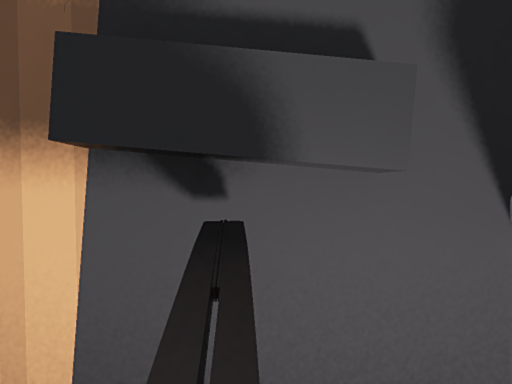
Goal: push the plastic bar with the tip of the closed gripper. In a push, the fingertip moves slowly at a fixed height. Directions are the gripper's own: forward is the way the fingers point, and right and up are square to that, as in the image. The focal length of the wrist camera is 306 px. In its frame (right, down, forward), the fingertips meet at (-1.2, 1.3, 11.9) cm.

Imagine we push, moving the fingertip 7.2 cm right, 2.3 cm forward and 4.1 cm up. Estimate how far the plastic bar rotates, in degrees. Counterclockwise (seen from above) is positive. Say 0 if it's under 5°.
18

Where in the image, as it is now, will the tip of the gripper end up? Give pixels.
(408, 104)

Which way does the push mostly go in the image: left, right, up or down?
right

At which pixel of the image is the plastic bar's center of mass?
(235, 110)

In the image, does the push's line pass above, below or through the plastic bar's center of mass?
Below it
